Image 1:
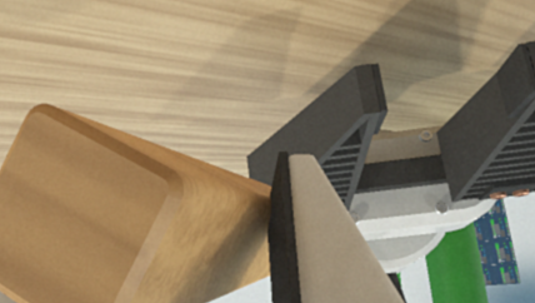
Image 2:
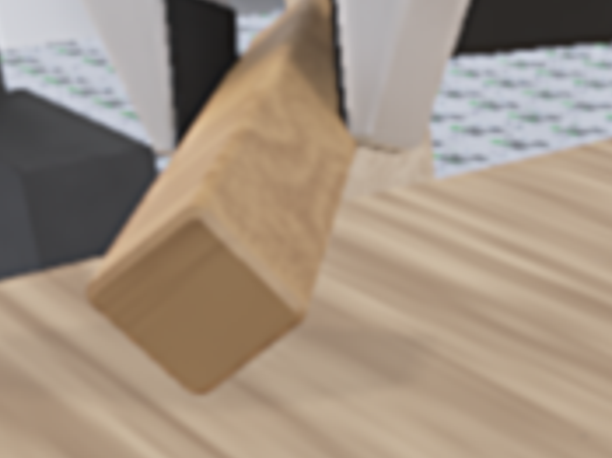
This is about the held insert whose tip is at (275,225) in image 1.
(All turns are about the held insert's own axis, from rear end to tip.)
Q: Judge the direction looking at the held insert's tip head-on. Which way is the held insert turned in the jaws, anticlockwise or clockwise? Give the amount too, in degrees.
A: 28° anticlockwise
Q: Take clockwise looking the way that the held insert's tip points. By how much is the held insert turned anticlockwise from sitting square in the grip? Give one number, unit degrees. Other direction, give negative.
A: -28
